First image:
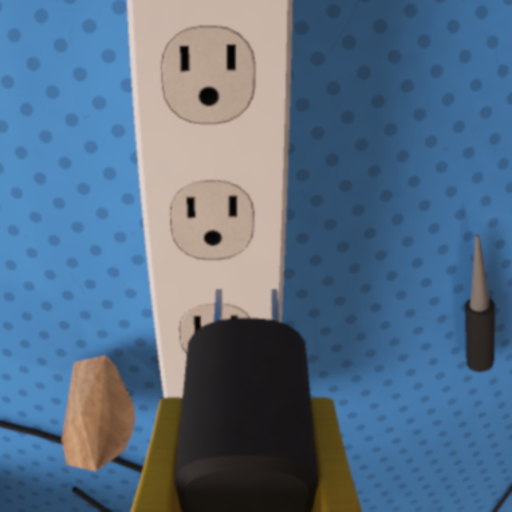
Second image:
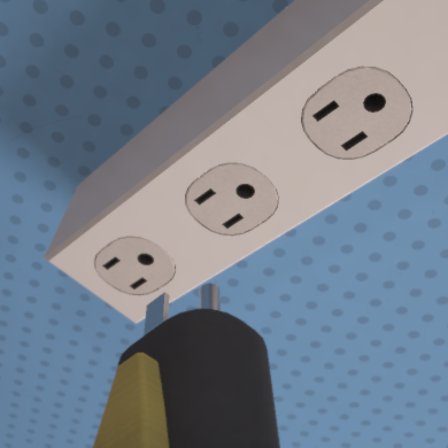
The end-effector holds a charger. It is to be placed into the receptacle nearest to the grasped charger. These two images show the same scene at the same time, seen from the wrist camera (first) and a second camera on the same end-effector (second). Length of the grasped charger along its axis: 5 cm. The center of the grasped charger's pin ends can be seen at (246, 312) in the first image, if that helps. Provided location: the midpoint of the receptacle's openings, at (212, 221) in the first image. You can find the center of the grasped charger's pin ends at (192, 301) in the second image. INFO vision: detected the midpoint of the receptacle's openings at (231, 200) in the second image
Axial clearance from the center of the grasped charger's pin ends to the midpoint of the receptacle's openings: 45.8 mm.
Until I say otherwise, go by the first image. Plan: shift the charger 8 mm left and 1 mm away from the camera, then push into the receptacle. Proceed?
No. Swing the charger's back end 3 degrees right and 7 degrees toward the camera, pivoting on its tip. Then make that move, and push it straight in.
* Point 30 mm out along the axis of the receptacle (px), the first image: (212, 278)
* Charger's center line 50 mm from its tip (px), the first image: (246, 505)
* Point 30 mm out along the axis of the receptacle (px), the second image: (223, 271)
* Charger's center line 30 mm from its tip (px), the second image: (191, 415)
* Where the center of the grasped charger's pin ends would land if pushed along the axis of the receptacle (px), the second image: (210, 186)
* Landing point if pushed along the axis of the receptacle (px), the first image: (239, 218)
